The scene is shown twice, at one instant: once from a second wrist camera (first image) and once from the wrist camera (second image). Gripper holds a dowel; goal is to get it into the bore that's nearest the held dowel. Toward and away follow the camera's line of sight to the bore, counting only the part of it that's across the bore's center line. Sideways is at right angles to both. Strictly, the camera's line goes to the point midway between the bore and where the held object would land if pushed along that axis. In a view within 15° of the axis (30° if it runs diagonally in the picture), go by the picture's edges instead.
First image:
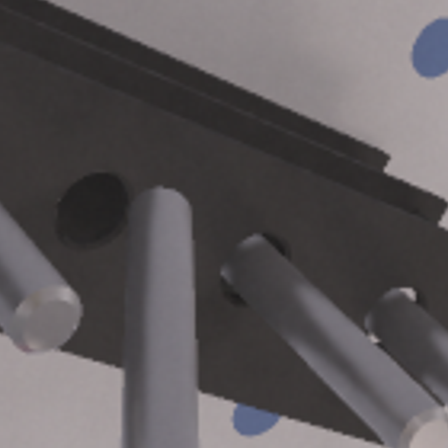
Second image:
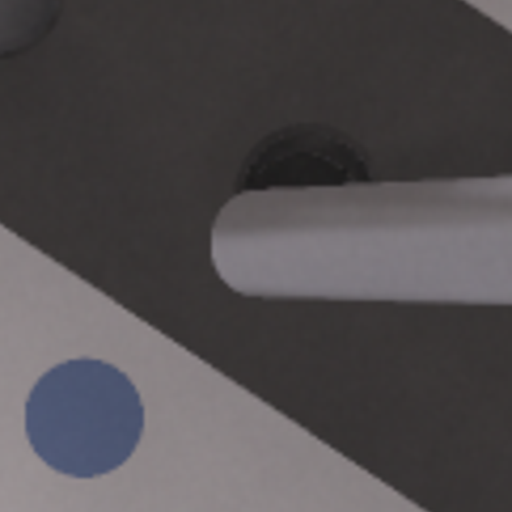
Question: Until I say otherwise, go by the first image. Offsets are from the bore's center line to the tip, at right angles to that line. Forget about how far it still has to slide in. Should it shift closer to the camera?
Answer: No

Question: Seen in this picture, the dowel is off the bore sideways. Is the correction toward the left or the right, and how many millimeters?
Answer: Toward the left, 5.9 mm

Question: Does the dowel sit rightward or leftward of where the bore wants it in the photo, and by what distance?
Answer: Rightward, 5.9 mm

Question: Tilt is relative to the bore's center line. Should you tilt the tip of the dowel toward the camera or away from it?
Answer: toward

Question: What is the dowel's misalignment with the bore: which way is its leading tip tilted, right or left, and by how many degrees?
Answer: Right, 21 degrees

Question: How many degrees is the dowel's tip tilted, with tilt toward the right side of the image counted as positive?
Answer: 21°

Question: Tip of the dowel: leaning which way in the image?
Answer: Right
